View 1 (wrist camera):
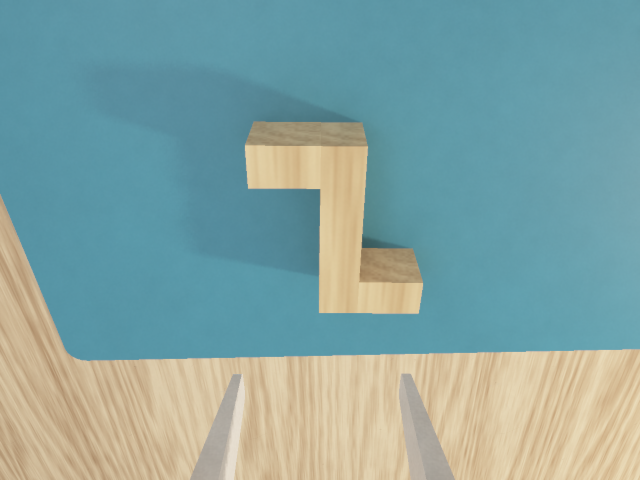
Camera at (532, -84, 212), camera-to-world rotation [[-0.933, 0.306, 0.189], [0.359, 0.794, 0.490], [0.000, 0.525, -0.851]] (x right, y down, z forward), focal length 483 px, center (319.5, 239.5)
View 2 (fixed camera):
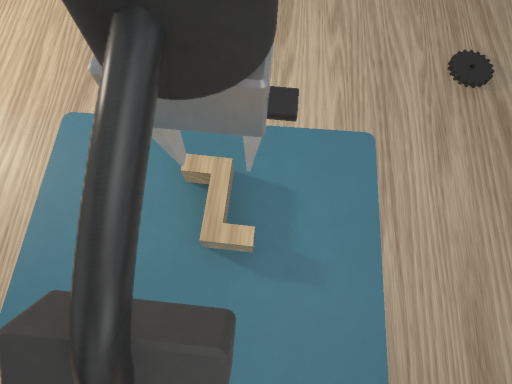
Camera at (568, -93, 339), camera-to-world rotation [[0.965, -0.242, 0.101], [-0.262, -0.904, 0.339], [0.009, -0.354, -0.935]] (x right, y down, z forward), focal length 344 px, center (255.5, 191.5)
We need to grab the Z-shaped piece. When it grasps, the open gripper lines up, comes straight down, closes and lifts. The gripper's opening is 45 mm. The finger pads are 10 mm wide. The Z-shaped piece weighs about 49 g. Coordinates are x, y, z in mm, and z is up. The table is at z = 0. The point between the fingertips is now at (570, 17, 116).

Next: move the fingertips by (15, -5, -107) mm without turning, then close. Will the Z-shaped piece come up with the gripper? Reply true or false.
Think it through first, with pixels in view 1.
Open fingertips: (241, 211) and (335, 210)
Their height above the table: 9 mm
Way in: a finger hits the Z-shaped piece at (336, 225).
Answer: false
